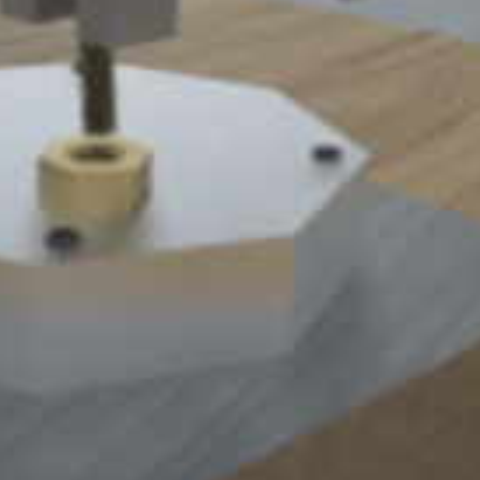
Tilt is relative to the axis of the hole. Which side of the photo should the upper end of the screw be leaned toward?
The right.
